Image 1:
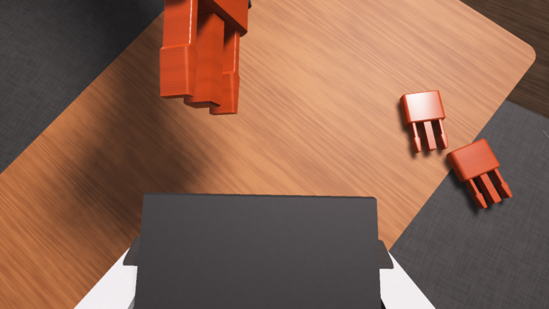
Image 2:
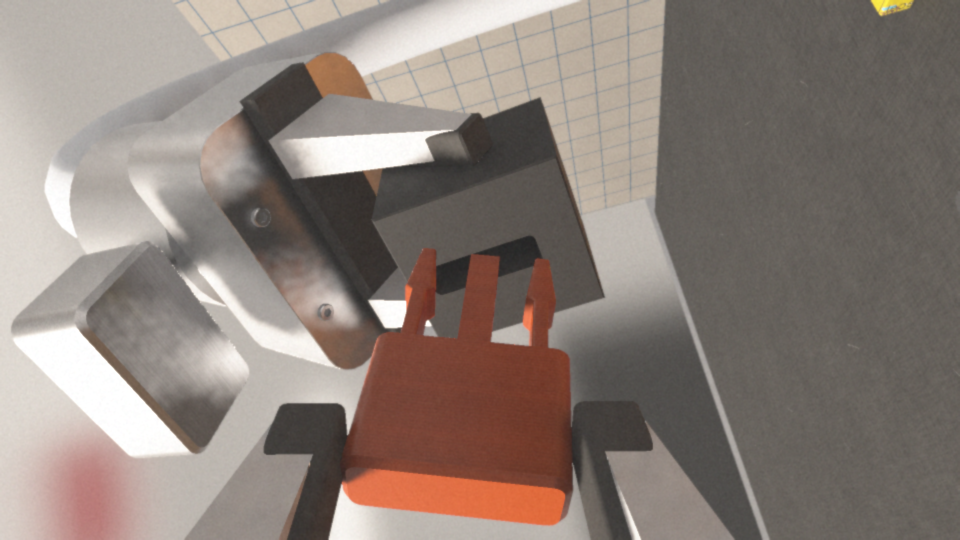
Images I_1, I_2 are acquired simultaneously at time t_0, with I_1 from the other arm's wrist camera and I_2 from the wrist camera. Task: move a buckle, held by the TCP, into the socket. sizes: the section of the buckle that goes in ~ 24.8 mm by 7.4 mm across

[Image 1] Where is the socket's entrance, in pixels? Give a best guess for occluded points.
(262, 202)

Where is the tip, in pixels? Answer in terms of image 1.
(202, 106)

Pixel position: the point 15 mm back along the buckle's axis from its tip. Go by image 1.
(204, 45)

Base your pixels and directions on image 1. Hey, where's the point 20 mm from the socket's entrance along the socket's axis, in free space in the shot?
(264, 113)

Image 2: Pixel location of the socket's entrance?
(484, 266)

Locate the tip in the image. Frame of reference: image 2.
(484, 270)

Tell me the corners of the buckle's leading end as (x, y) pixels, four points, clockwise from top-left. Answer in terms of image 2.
(422, 247), (549, 259), (544, 291), (422, 280)

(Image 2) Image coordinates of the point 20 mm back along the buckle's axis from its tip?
(473, 350)

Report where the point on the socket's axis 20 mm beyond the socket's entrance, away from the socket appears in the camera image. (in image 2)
(487, 325)

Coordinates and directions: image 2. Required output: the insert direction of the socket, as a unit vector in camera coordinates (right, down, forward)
[-0.03, -0.59, 0.81]

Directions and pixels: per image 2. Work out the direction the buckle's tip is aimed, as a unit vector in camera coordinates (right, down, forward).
[0.09, -0.62, 0.78]

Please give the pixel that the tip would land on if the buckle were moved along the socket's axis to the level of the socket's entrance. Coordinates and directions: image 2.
(481, 204)

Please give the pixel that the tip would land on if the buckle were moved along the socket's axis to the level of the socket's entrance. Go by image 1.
(196, 202)

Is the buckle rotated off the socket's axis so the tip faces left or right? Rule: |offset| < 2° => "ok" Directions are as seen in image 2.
right

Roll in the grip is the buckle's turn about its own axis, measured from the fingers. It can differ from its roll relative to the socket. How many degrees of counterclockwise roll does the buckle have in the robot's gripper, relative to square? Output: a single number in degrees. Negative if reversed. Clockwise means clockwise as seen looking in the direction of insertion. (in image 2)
-2

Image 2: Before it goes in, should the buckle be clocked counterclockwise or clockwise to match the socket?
counterclockwise

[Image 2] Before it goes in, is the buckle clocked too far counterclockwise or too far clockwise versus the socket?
clockwise

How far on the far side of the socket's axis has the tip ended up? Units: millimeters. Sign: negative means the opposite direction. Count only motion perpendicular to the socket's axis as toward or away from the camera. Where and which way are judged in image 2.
-15.6

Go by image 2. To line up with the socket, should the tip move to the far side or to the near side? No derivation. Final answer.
far side

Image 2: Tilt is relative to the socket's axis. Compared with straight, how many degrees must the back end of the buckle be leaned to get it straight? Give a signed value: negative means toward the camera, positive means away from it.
-2°

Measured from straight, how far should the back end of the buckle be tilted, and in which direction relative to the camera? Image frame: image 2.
2°, toward the camera
